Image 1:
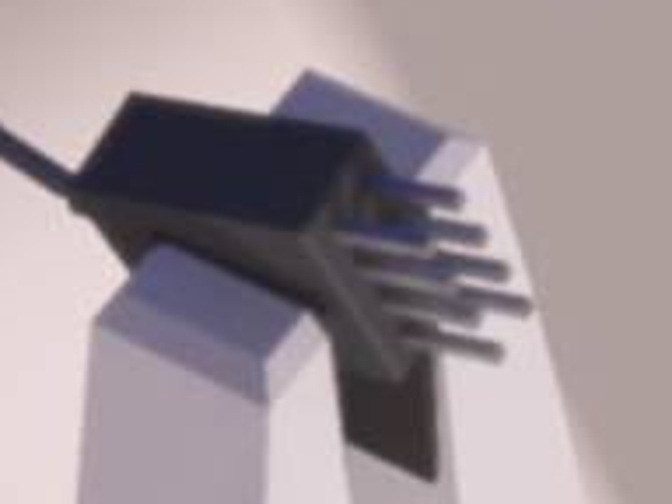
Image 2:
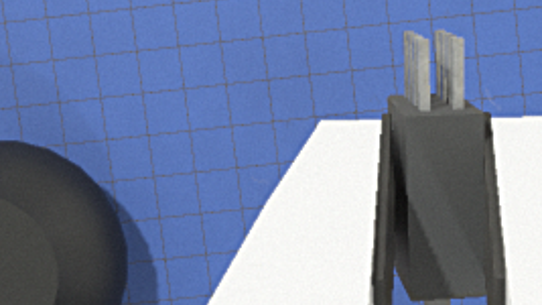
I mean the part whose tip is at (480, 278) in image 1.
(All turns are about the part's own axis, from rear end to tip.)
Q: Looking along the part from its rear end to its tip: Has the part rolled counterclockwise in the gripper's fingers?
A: No
